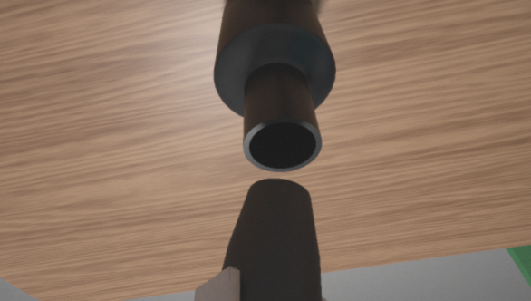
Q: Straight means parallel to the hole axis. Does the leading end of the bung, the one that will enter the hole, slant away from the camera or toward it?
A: toward
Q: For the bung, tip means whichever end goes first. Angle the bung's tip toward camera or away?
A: away
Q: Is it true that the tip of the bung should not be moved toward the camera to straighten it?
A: Yes
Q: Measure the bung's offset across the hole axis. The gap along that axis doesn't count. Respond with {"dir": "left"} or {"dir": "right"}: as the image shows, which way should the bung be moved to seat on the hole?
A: {"dir": "right"}
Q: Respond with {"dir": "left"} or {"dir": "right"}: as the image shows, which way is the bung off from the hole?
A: {"dir": "left"}
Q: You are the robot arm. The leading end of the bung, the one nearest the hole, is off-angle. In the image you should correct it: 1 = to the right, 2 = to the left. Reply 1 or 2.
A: 2
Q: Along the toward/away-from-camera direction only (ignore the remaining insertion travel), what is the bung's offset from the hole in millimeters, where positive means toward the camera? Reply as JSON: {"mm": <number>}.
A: {"mm": 3.6}
